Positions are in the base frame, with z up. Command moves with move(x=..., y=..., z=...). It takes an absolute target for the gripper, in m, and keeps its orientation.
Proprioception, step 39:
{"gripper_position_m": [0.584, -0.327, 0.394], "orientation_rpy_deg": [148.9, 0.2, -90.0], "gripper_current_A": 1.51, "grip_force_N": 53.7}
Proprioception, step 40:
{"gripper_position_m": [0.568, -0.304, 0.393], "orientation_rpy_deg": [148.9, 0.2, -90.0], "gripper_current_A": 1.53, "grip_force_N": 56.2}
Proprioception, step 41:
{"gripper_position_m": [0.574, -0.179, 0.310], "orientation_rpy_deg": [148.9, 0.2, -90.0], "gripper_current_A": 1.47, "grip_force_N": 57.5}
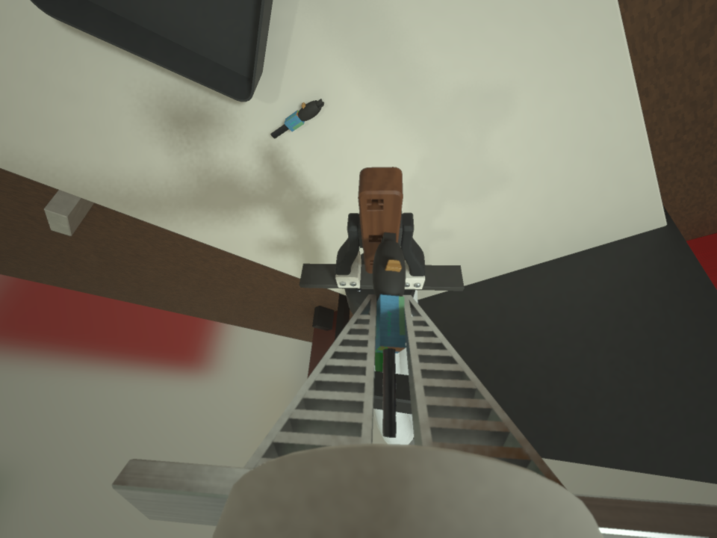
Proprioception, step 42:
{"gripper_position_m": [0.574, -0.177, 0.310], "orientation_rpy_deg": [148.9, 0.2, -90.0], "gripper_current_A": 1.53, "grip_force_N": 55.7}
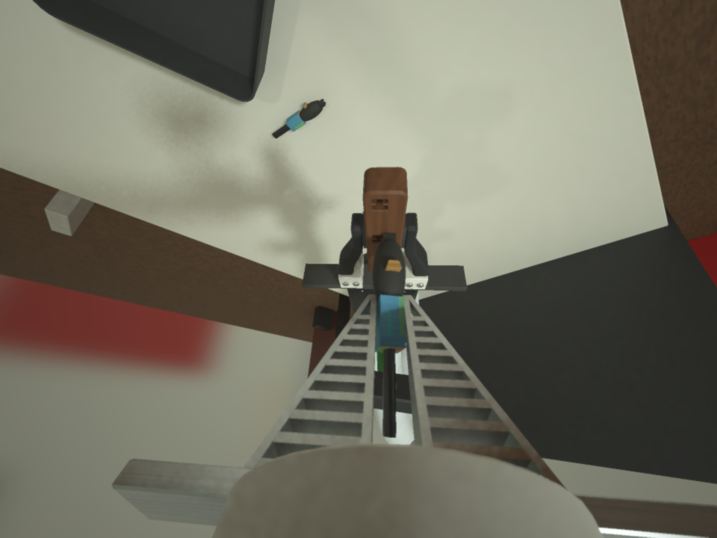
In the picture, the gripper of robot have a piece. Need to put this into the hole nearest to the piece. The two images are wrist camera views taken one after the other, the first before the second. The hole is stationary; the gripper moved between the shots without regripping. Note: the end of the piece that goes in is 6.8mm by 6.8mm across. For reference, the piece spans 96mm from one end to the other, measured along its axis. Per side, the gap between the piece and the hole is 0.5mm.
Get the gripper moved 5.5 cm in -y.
move(x=0.574, y=-0.232, z=0.310)

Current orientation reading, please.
[148.9, 0.2, -90.0]

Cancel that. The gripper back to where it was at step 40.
move(x=0.568, y=-0.304, z=0.393)
